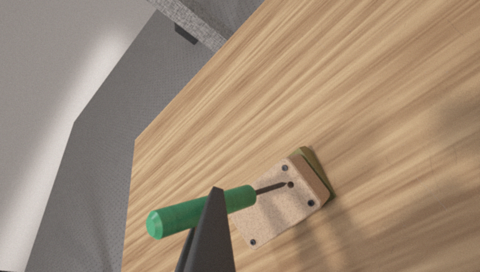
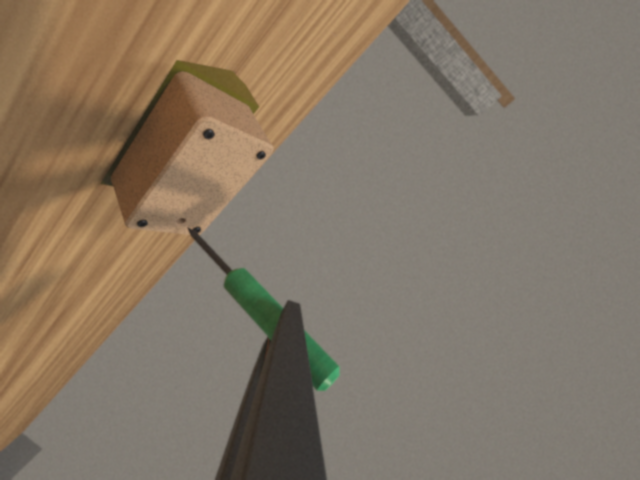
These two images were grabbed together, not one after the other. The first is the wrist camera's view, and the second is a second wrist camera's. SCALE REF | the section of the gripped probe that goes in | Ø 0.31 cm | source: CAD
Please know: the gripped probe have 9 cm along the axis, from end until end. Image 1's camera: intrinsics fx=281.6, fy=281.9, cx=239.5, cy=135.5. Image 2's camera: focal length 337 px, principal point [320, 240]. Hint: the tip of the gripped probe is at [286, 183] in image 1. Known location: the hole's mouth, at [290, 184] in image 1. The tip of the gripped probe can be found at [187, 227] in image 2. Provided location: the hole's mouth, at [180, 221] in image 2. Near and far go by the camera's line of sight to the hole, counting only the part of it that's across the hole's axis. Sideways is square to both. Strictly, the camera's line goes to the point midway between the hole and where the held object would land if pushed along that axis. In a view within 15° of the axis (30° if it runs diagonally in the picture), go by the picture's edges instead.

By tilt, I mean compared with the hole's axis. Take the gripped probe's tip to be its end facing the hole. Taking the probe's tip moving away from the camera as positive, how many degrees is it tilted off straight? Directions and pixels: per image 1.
-15°
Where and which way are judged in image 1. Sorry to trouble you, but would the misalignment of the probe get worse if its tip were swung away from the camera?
No
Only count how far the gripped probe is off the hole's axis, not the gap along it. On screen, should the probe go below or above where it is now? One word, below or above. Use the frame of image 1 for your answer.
below
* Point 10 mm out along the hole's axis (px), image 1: [285, 188]
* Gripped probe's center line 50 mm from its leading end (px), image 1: [226, 202]
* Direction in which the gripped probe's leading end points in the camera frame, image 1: [0.70, -0.07, 0.71]
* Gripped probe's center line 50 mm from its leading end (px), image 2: [260, 305]
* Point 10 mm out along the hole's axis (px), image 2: [188, 239]
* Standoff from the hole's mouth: 3.2 mm
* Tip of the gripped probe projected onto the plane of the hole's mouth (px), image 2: [185, 221]
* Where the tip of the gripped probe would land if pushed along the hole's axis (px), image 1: [288, 182]
